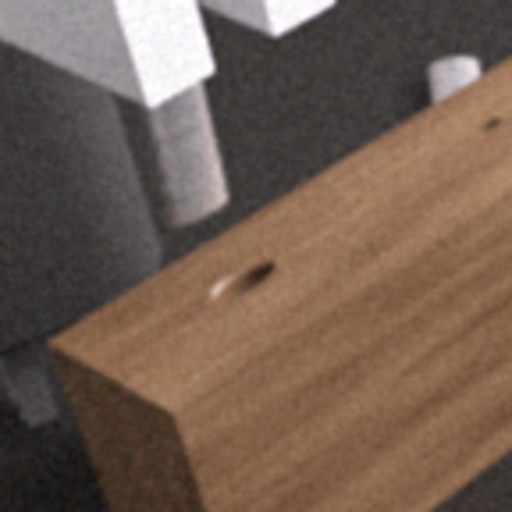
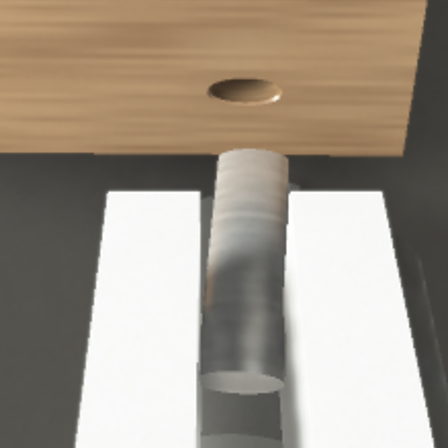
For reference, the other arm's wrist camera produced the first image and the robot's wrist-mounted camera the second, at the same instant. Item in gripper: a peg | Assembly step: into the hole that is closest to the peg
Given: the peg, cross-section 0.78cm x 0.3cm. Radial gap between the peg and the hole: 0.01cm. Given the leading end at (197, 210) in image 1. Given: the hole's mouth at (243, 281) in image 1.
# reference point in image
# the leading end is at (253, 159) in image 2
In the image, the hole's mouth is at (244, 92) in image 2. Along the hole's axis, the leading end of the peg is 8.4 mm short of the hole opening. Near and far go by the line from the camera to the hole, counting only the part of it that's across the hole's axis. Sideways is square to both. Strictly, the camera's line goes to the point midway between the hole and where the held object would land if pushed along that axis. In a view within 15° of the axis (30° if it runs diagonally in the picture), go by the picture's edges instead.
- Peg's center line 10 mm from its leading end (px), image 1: (177, 127)
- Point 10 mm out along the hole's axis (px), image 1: (221, 203)
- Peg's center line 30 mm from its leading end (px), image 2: (240, 368)
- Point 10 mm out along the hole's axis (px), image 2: (245, 144)
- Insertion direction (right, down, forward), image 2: [0.01, -0.65, 0.76]
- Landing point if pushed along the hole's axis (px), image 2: (252, 116)
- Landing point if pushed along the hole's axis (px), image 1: (216, 275)

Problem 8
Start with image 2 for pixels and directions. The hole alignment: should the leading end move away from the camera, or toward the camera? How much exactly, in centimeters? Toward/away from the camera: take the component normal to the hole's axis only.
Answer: Toward, 0.34 cm

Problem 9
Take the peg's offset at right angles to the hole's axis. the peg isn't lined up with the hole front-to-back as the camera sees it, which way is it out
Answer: back, away from the camera

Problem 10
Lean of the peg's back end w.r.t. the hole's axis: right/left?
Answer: Left

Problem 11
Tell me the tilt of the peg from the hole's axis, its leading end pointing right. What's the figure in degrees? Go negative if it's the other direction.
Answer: 3
